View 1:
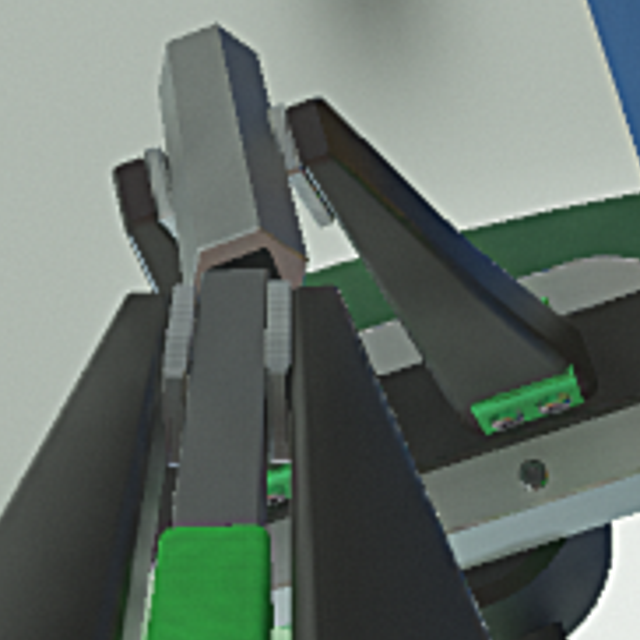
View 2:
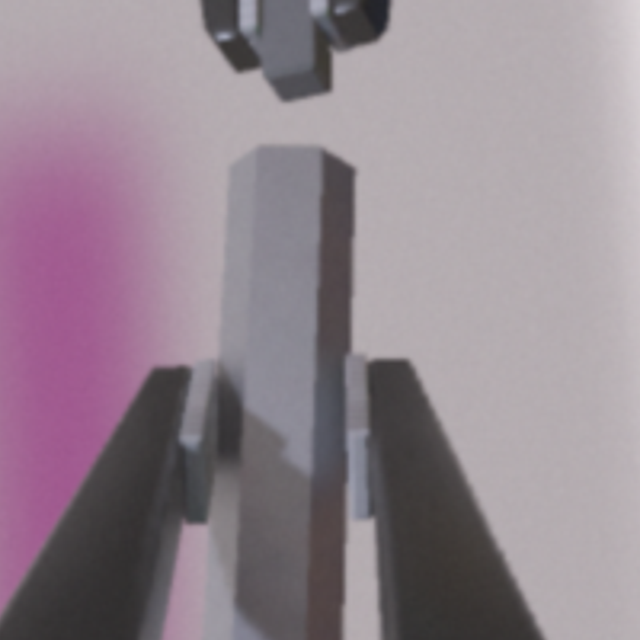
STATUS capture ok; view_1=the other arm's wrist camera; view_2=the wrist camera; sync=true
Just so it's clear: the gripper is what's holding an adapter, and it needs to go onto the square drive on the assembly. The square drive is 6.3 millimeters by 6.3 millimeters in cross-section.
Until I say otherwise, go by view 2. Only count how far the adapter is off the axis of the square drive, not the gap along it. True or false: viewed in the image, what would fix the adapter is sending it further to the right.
True

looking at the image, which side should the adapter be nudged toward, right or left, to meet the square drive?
right

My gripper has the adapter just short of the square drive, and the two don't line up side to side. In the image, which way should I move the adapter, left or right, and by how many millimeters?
Right, 0.7 mm

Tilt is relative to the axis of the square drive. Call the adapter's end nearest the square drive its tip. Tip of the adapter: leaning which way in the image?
Right

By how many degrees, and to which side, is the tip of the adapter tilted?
3° to the right

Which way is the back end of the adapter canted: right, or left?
It's canted left.

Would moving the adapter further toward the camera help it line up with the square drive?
No

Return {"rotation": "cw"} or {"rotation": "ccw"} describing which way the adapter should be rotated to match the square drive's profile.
{"rotation": "ccw"}

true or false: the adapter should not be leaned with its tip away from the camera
false

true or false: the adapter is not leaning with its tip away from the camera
true
